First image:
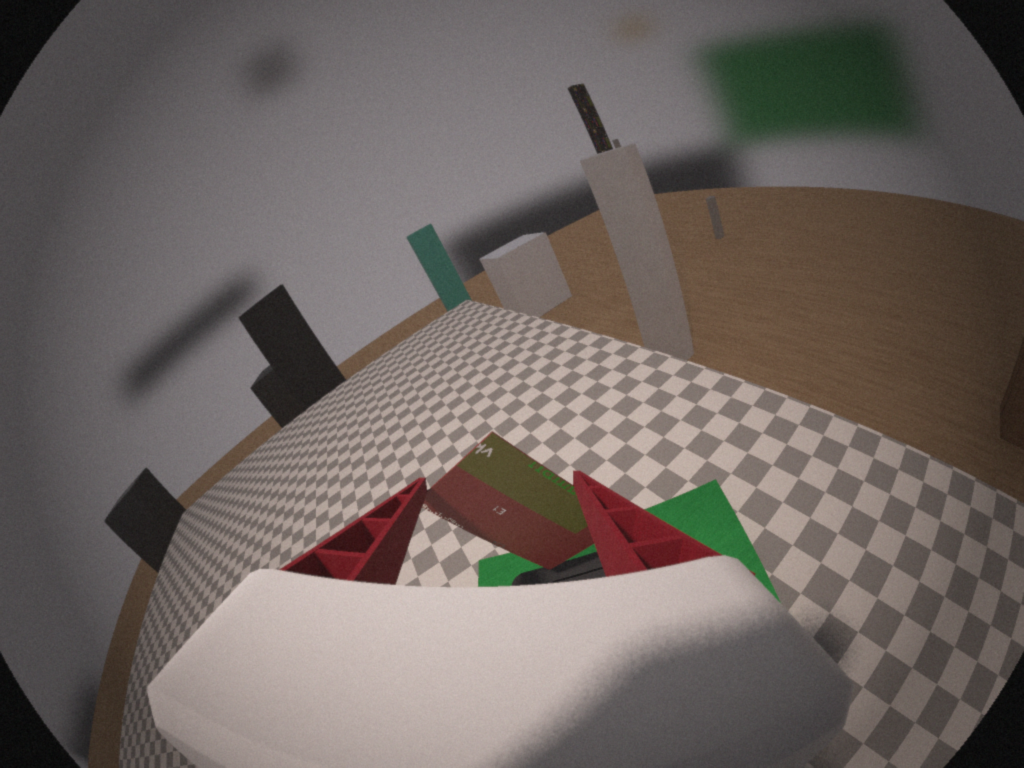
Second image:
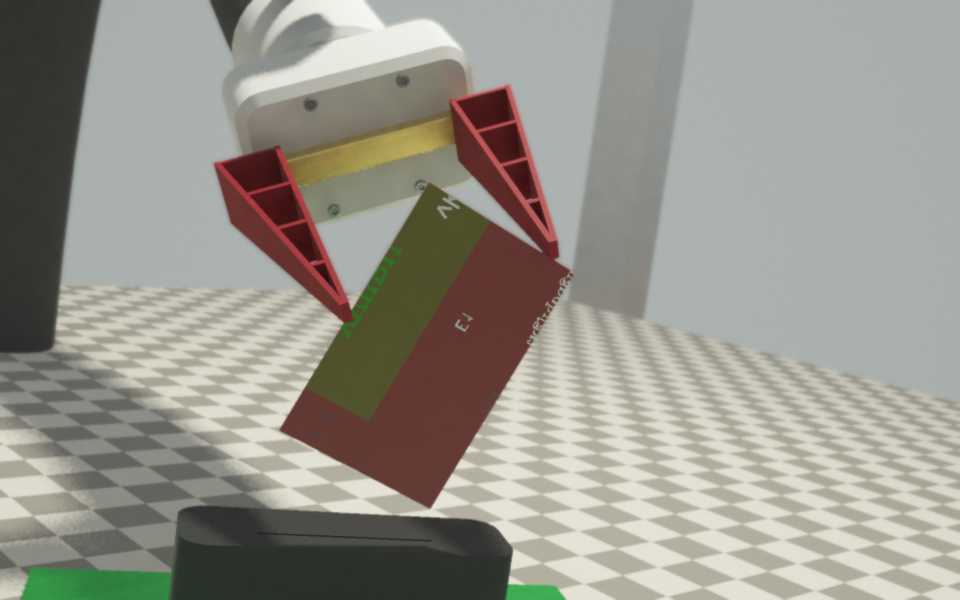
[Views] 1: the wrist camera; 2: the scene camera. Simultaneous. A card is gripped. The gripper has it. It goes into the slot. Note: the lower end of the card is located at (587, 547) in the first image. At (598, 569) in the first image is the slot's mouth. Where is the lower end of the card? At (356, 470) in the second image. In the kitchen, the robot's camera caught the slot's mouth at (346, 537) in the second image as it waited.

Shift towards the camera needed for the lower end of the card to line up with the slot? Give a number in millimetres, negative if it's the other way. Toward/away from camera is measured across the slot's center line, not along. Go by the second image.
-2.8
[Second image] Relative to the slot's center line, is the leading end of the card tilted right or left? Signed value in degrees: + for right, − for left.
-23.7
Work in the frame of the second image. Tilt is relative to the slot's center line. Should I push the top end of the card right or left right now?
Left
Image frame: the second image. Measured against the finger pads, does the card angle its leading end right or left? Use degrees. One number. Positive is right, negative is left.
-46.3
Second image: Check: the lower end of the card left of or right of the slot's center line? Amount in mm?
Right, 0.5 mm
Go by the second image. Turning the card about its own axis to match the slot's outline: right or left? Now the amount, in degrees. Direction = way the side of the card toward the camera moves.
0.0 degrees
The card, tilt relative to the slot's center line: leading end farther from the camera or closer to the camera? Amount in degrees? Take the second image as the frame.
Closer, 2.9 degrees
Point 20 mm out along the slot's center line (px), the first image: (589, 553)
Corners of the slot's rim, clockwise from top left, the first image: (554, 580), (642, 552), (643, 554), (554, 582)
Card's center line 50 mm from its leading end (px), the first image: (515, 509)
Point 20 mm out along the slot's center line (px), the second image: (354, 474)
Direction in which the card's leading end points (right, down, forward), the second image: [-0.52, 0.85, 0.03]
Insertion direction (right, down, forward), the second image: [-0.14, 0.98, 0.13]
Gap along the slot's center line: 22.2 mm
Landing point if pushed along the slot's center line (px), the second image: (347, 540)
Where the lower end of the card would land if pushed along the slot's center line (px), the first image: (597, 564)
